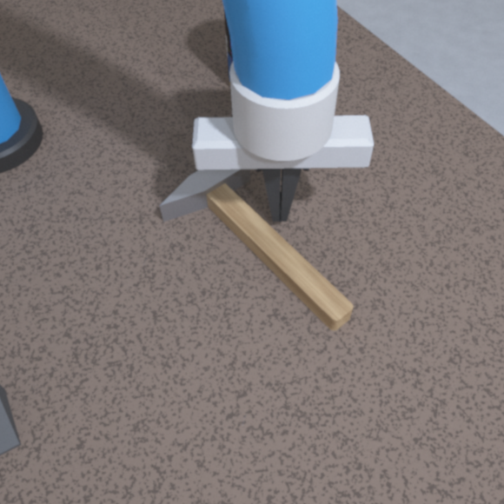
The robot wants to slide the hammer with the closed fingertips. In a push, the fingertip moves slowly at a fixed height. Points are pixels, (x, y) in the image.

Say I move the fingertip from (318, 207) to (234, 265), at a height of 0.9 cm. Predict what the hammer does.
It slides, and turns clockwise by about 35° (seen from above).
